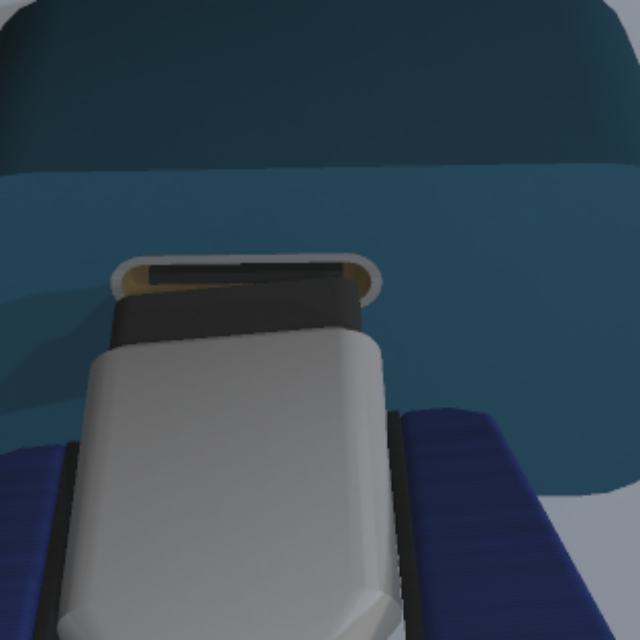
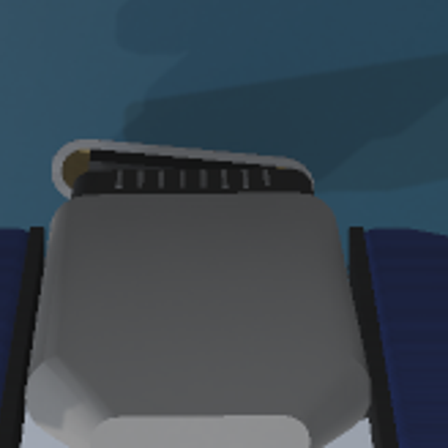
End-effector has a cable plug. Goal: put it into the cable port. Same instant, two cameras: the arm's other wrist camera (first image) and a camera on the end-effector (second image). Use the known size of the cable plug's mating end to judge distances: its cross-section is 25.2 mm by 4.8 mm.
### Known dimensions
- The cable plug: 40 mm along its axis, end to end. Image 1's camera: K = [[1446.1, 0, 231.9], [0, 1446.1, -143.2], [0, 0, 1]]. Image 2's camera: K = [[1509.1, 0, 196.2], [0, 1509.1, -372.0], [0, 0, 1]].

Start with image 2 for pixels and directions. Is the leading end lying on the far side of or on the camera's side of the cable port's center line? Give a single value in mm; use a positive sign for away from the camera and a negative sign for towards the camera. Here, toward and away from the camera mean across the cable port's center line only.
0
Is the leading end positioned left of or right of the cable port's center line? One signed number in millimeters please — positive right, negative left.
1
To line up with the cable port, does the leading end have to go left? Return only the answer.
yes
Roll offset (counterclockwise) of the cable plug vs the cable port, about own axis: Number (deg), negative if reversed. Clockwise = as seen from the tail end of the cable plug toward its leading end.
6.2
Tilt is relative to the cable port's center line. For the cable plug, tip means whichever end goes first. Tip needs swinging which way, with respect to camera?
Toward the camera.
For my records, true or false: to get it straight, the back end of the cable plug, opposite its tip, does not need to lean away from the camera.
False
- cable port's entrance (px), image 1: [245, 283]
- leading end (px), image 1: [236, 300]
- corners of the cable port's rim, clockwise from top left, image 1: [121, 264], [369, 261], [369, 302], [125, 305]
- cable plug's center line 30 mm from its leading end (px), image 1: [229, 579]
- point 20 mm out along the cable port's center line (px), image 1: [242, 437]
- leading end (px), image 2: [192, 189]
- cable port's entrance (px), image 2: [183, 179]
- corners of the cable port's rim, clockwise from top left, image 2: [65, 145], [305, 168], [298, 213], [61, 191]
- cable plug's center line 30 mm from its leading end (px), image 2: [197, 366]
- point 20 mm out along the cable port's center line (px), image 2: [182, 305]
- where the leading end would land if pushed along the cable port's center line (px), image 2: [192, 178]
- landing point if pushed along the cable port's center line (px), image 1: [236, 286]
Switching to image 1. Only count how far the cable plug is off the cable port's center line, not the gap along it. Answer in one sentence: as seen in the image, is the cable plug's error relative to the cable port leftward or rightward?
Its error is leftward.
